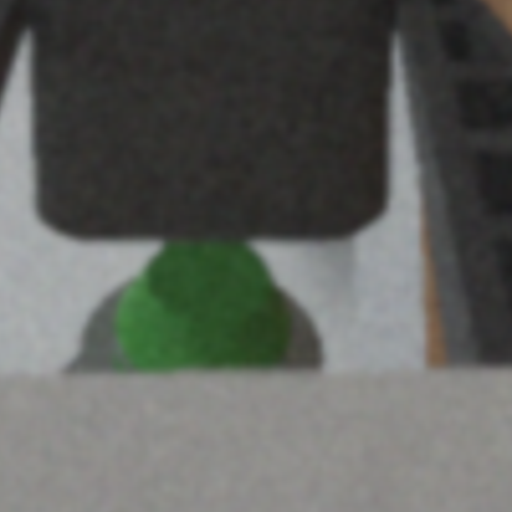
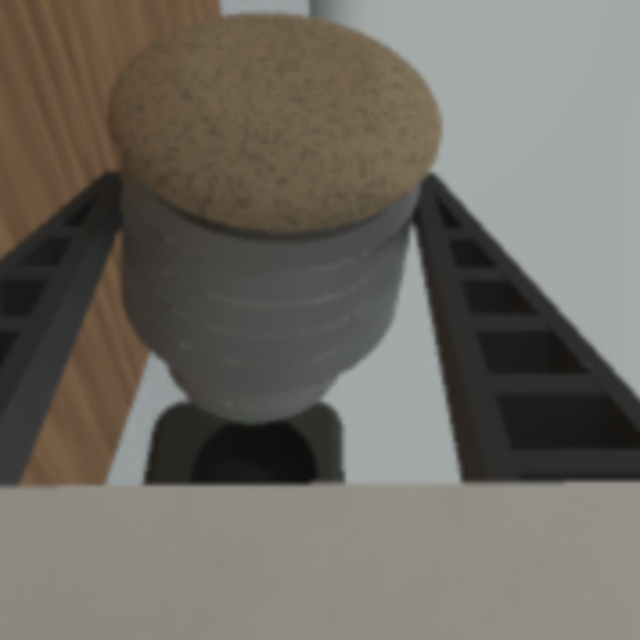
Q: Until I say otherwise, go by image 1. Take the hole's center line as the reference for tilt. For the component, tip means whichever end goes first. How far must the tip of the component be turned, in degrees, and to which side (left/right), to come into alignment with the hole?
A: 4.9 degrees, left

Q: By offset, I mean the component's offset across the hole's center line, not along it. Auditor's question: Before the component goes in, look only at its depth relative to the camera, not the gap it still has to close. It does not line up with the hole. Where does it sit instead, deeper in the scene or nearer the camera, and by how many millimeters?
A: Deeper in the scene, 2.2 mm

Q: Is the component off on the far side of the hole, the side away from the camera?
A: Yes
